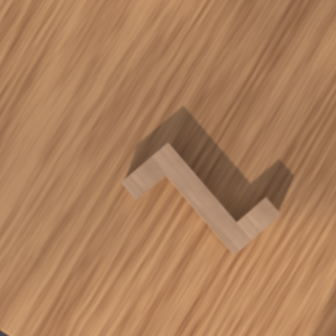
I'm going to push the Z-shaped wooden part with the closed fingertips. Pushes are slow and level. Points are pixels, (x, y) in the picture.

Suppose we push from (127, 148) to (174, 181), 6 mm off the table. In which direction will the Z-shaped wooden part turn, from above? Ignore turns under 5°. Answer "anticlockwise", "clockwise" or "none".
none
